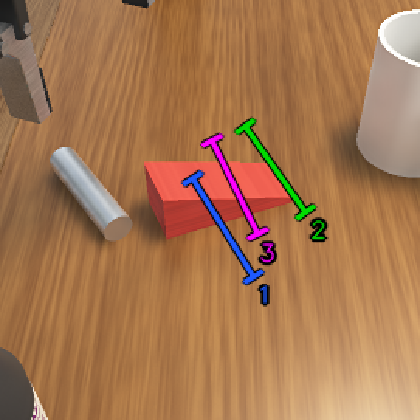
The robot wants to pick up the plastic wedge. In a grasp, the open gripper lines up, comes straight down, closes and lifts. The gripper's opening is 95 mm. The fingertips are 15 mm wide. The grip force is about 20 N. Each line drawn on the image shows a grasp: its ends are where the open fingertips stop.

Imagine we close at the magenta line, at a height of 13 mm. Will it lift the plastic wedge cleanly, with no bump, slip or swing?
Yes.
